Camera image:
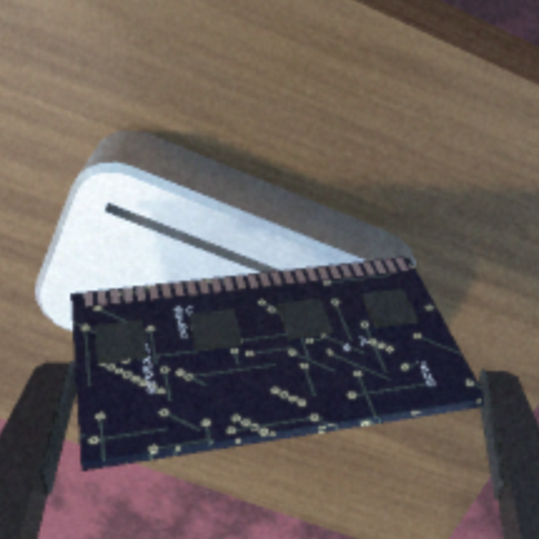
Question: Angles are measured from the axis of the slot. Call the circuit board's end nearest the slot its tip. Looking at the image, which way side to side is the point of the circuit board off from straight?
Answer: Left
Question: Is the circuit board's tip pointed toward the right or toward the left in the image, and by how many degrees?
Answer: Toward the left, 17.1°
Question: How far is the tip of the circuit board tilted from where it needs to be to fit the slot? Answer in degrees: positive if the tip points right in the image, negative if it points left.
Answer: -17.1°
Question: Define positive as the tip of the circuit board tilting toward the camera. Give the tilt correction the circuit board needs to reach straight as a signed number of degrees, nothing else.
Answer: -4.8
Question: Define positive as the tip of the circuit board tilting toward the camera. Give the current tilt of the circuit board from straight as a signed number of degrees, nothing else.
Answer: 4.8
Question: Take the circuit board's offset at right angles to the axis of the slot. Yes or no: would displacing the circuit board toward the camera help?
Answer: No
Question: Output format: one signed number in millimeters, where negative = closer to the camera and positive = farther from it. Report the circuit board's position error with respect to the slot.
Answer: -10
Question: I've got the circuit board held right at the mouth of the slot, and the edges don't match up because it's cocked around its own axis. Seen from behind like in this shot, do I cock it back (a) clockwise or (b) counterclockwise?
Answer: a
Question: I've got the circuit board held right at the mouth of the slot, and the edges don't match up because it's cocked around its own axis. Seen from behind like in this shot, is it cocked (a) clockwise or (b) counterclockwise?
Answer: b
